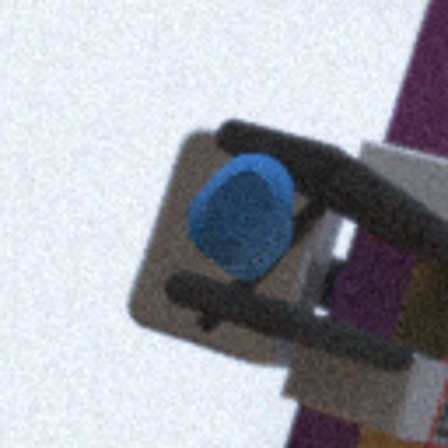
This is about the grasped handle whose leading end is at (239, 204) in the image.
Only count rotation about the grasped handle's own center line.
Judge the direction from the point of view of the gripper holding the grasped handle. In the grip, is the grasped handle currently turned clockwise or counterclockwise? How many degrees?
26° counterclockwise
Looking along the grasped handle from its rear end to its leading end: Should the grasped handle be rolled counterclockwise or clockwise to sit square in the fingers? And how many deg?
26° clockwise
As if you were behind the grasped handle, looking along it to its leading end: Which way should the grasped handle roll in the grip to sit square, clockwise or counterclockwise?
clockwise
